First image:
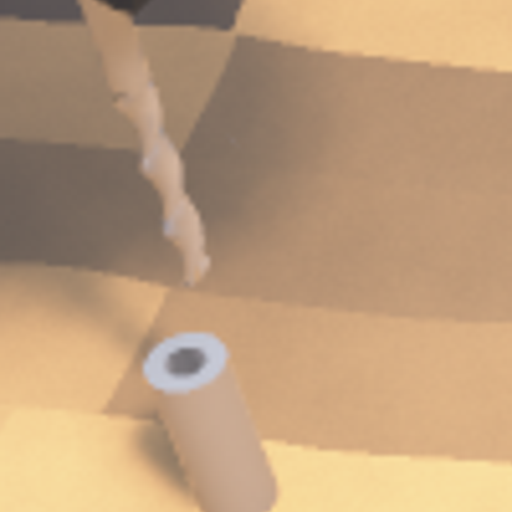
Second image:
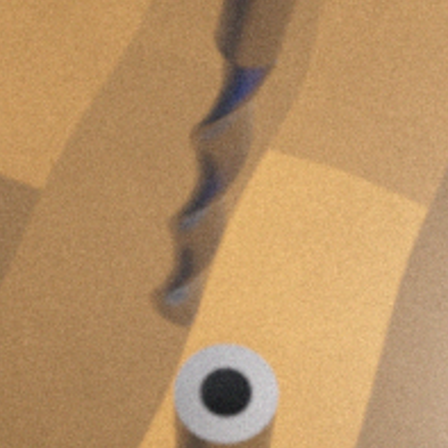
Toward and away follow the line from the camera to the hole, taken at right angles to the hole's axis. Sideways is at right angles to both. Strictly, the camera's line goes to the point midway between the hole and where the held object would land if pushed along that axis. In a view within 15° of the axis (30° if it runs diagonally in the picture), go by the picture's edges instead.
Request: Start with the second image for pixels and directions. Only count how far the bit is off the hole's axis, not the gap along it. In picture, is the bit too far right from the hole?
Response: No

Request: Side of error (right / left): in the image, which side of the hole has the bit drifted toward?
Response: Left

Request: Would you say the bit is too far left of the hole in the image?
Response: Yes

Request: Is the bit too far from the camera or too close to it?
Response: Too far from the camera, by 4 mm.

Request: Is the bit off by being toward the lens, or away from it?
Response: Away from the lens, 4 mm.

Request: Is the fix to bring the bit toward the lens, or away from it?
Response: Toward the lens, 4 mm.

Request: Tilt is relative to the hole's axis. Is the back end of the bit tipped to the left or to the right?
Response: right

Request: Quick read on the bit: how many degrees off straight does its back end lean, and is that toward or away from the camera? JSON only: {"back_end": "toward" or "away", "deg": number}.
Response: {"back_end": "away", "deg": 4}

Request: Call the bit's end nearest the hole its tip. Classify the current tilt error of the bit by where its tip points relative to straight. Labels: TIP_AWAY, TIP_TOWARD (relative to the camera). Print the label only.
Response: TIP_TOWARD

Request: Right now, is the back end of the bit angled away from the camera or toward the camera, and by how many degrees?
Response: Away from the camera, 4 degrees
